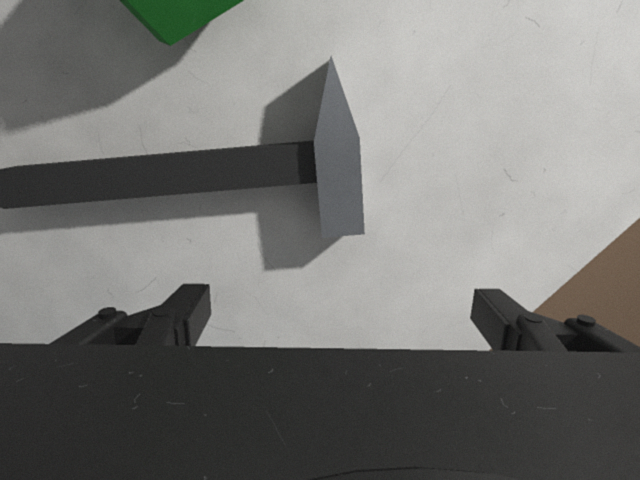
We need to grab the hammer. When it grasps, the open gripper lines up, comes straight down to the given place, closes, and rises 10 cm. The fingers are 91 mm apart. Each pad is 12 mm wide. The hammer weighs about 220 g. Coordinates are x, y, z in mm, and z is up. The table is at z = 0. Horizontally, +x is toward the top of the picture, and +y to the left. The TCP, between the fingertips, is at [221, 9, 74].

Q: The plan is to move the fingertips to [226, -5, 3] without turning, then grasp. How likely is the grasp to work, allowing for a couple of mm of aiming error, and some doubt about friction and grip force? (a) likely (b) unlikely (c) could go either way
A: c

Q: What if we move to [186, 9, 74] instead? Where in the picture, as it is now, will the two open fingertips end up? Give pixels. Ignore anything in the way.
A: [218, 383] and [461, 386]

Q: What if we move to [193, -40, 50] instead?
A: [343, 334] and [556, 337]
